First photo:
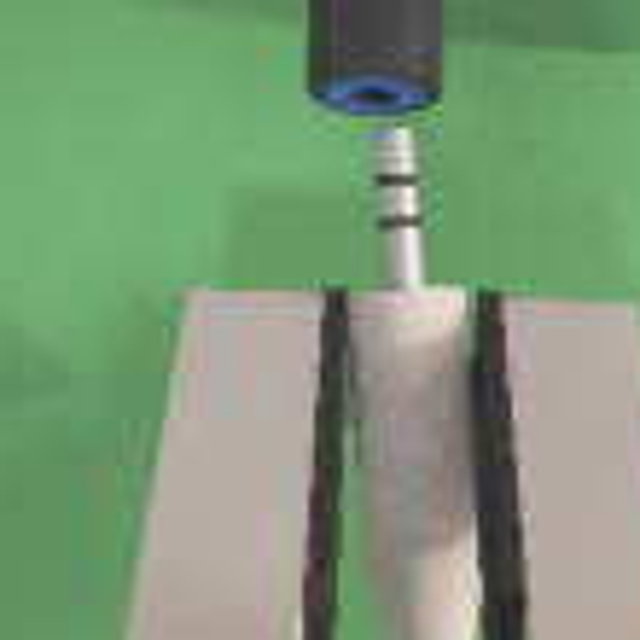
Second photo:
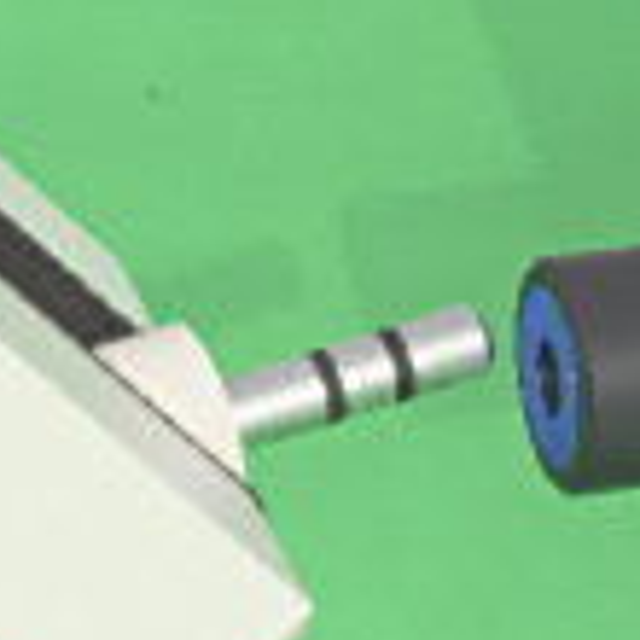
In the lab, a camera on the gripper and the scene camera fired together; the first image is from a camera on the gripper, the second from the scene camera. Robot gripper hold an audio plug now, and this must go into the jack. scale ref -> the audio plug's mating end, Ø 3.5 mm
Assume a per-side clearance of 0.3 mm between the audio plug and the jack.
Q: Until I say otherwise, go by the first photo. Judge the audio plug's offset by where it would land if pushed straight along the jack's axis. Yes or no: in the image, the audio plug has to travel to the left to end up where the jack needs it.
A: Yes
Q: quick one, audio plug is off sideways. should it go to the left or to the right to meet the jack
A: to the left
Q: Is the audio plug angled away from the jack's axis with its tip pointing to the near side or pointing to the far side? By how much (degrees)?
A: 8 deg to the near side
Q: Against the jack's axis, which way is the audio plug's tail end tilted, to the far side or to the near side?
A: Far side
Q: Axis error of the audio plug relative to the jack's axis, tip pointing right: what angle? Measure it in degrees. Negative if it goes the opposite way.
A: -6
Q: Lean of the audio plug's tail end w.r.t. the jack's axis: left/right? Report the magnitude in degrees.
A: 6 deg right
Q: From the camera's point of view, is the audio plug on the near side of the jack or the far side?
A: The near side.
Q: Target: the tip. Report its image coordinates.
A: (391, 126)
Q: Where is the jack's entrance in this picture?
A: (374, 95)
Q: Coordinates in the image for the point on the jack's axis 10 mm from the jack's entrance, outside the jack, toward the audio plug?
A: (370, 209)
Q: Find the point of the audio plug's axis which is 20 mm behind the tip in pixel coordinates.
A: (409, 369)
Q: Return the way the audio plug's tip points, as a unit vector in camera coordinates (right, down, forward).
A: [-0.07, -0.99, 0.13]
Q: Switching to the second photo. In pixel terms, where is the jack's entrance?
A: (549, 378)
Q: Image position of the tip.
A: (483, 336)
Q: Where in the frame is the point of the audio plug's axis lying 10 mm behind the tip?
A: (287, 399)
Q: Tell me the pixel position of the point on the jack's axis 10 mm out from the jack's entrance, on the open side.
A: (348, 404)
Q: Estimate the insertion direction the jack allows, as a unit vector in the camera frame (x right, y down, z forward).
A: [0.94, -0.10, 0.32]
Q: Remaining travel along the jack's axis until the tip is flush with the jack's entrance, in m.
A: 0.0038 m
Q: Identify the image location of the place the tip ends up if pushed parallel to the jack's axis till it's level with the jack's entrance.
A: (560, 326)
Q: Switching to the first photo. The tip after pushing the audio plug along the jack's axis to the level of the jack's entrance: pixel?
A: (392, 82)
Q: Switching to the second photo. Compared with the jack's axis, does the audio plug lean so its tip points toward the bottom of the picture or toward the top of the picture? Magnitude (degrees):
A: 10 deg up
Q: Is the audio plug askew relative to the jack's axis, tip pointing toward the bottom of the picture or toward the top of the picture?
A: Up
